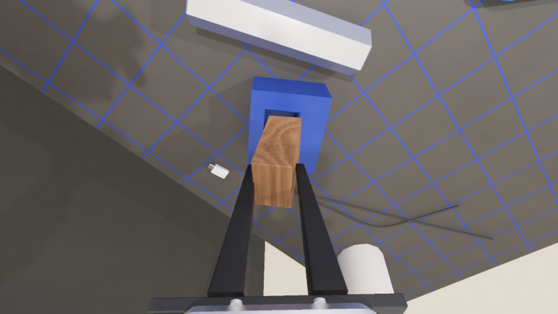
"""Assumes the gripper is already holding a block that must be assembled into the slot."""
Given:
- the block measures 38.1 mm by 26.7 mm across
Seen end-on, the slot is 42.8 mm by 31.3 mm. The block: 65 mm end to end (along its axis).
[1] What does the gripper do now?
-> Tilt the block's back end 10.2 degrees to the right and 2.4 degrees toward the viewer, pivoting on its tip. Turn it 6.6 degrees clockwise, as seen from its back end. Move the block 5.3 mm to the left and 10.2 mm away from the viewer. Then push it straight in.
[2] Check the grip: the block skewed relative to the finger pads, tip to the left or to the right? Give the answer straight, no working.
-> Right
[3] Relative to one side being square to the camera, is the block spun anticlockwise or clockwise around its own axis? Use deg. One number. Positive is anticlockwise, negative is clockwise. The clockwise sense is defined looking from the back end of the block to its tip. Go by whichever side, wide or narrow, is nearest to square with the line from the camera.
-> 11.6
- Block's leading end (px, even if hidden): (285, 135)
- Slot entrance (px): (279, 132)
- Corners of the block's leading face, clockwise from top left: (270, 115), (300, 118), (298, 154), (271, 151)
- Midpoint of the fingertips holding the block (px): (275, 166)
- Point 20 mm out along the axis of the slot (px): (279, 143)
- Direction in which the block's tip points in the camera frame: [0.16, -0.59, 0.79]
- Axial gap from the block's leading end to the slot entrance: 25.0 mm
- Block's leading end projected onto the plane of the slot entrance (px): (284, 122)
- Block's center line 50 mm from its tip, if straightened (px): (287, 170)
